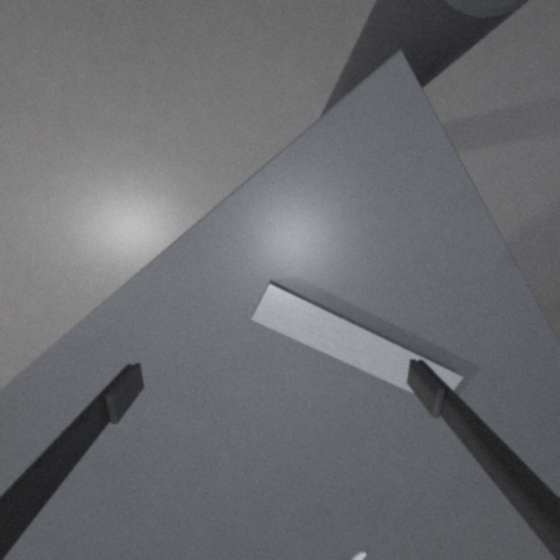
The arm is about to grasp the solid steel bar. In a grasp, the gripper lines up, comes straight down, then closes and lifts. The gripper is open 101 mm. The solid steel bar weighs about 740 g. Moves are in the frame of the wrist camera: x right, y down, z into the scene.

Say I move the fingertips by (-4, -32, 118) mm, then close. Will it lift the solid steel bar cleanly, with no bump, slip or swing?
No

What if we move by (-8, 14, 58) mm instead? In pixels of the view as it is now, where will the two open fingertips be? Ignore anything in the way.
(180, 362) and (346, 360)

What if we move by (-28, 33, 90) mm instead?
(169, 374) and (308, 372)

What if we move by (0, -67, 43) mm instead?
(184, 223) and (369, 222)

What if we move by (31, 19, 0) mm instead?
(225, 425) and (488, 420)
